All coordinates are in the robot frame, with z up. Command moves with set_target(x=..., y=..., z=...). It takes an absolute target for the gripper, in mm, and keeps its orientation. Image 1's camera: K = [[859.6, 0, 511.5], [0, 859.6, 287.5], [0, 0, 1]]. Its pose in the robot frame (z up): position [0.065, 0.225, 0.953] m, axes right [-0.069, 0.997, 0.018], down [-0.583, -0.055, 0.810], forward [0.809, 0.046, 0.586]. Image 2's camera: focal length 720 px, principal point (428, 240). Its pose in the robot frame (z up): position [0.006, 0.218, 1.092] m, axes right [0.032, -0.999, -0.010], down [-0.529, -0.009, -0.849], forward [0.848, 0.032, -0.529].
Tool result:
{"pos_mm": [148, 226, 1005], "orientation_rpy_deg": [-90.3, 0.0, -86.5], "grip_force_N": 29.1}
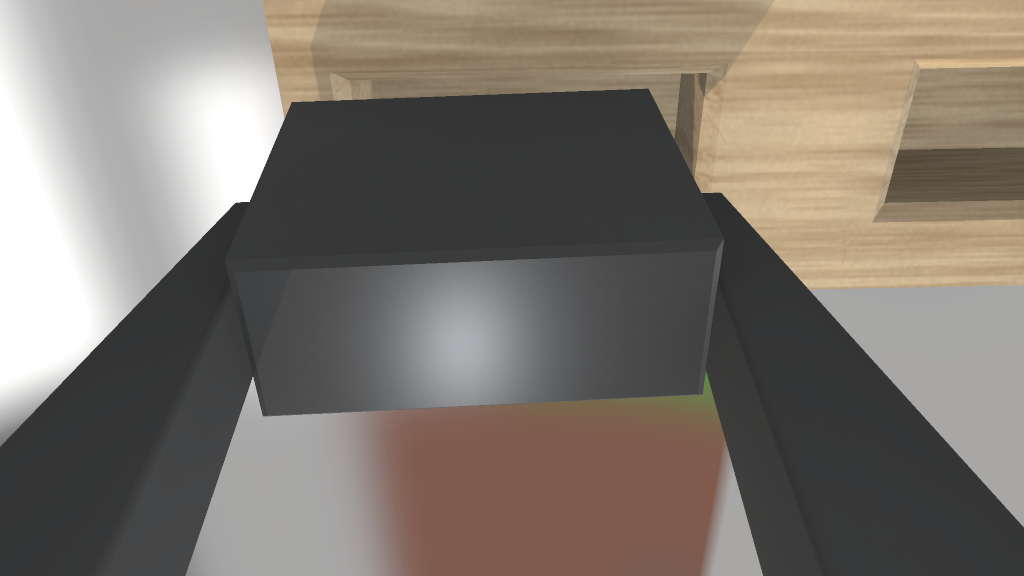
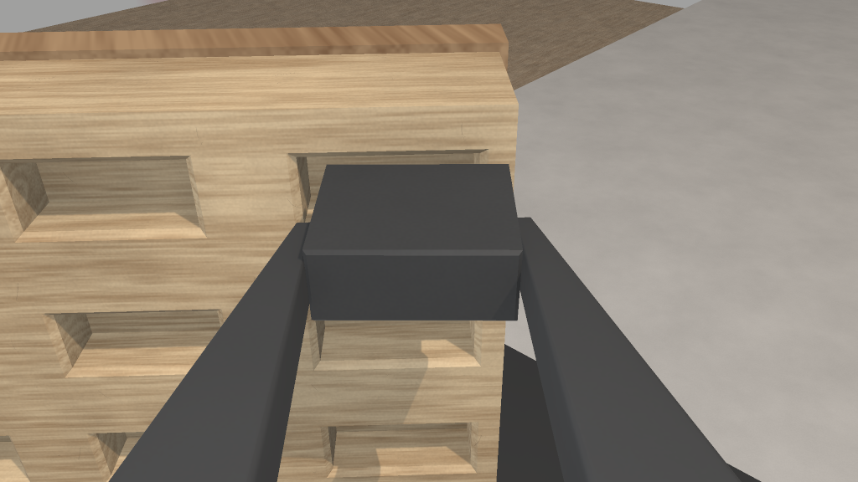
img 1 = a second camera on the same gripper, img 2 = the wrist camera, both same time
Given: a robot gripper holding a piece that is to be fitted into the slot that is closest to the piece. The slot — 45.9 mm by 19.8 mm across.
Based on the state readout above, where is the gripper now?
[148, 226, 1005]
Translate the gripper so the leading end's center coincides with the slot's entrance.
set_target(x=149, y=233, z=1005)
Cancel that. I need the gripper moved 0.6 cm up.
set_target(x=148, y=226, z=1011)
